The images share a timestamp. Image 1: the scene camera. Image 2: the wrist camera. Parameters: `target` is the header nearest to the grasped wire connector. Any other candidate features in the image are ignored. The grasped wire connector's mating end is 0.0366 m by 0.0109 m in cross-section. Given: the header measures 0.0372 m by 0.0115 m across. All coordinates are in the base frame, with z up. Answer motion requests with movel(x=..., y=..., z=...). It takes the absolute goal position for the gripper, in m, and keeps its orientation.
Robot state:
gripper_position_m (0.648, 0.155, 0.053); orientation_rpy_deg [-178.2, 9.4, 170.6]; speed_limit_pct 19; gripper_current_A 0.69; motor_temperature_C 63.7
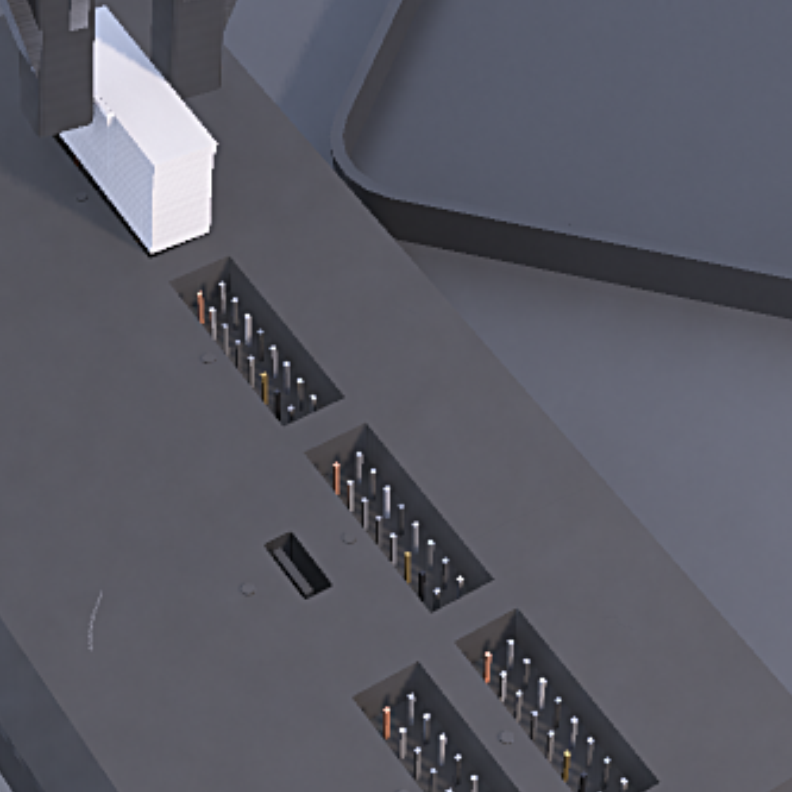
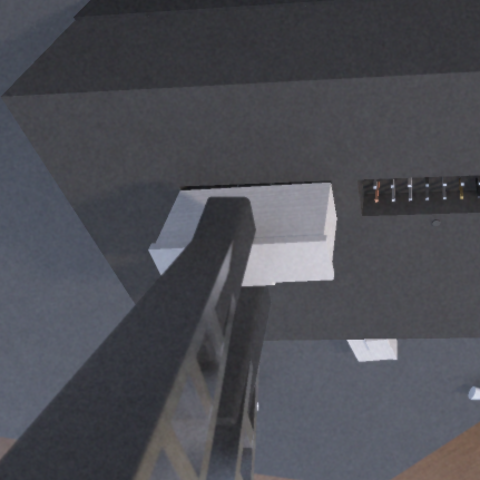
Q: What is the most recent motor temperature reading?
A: 63.7 C
